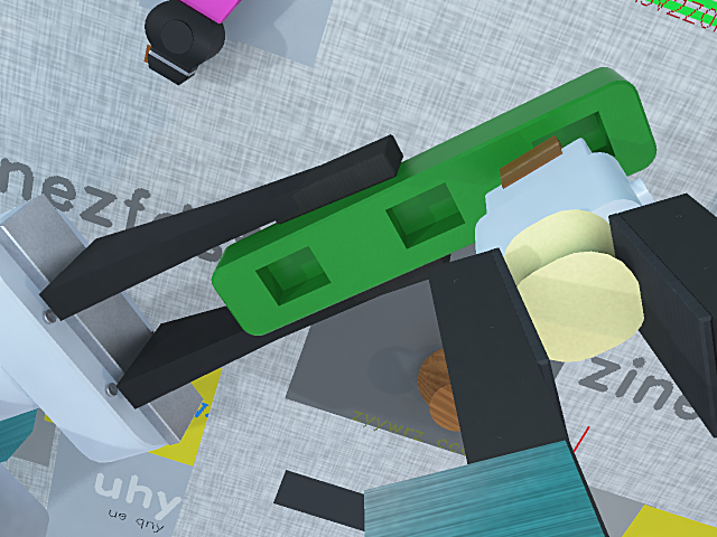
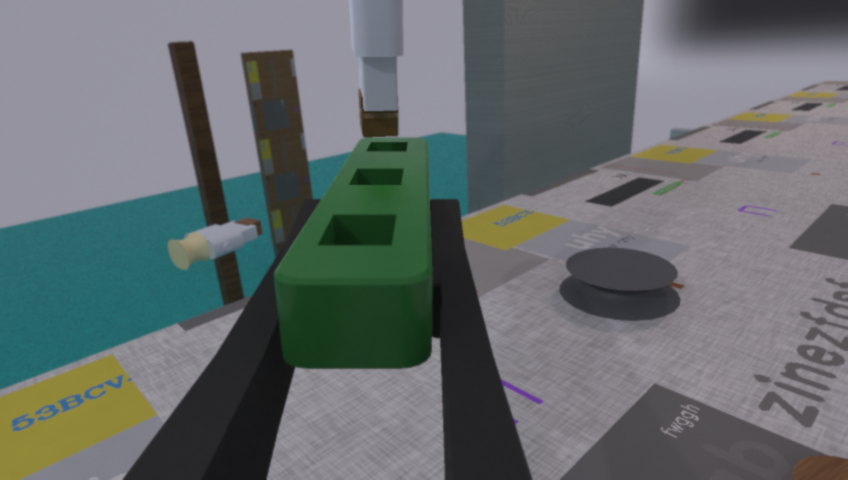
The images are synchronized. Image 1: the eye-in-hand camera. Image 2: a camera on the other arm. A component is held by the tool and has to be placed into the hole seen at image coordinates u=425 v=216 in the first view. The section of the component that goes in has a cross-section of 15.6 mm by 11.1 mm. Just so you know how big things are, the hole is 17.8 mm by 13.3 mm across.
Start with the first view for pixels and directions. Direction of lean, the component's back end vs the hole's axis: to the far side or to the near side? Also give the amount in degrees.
far side, 1°

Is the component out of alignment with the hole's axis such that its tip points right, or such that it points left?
right

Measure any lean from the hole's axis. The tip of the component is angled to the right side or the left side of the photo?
It is angled to the right side.

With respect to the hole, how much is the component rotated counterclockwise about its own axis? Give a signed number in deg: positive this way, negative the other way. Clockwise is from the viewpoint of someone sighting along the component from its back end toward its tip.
9

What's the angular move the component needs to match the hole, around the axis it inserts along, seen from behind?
9 degrees clockwise

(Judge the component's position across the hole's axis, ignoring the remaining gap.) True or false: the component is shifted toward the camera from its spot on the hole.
True

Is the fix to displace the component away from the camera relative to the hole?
Yes

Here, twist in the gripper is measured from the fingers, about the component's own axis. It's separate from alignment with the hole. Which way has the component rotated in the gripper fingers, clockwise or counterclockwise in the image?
Counterclockwise

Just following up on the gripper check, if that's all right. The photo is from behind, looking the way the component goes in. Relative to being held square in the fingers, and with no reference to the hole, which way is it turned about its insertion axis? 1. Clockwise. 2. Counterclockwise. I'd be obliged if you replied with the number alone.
2
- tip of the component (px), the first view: [538, 168]
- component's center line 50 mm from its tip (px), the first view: [565, 268]
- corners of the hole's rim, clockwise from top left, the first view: [385, 210], [444, 182], [465, 223], [406, 249]
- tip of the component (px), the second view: [378, 131]
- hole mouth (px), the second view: [377, 176]
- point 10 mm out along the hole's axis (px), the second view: [376, 138]
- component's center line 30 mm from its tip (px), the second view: [375, 30]
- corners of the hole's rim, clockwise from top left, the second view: [357, 168], [403, 168], [401, 184], [348, 184]
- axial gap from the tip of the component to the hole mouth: 6.9 mm
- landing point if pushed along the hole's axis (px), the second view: [379, 152]
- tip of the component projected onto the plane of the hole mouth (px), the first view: [533, 159]

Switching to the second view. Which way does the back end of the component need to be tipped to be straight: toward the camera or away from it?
The back end needs to be tipped away from the camera.

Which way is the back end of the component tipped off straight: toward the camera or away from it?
The back end is tipped toward the camera.

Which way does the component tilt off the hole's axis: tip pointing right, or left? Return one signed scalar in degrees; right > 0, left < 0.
0
